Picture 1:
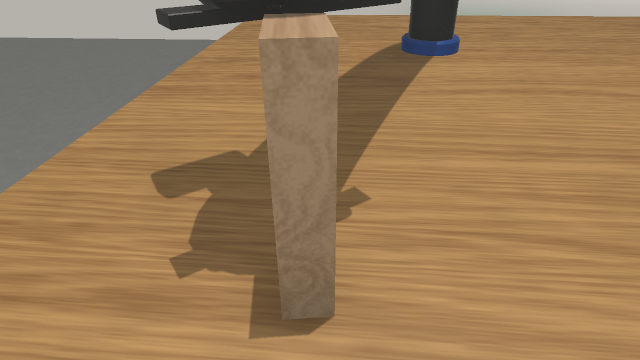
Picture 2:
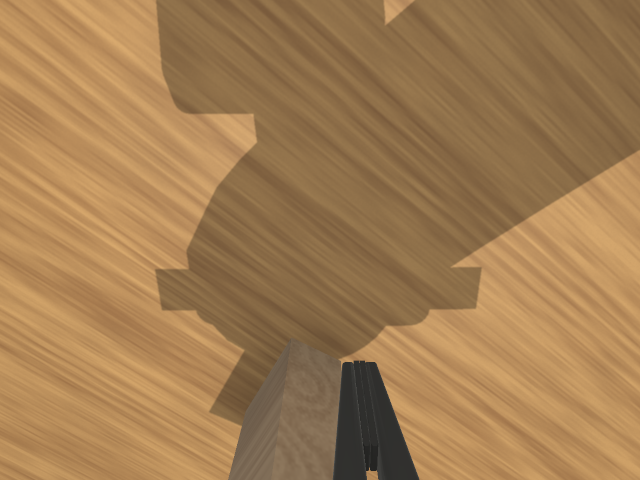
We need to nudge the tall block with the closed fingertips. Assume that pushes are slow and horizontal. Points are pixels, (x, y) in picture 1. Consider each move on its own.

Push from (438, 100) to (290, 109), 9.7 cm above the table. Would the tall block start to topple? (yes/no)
yes

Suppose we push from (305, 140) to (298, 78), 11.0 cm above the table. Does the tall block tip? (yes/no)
yes
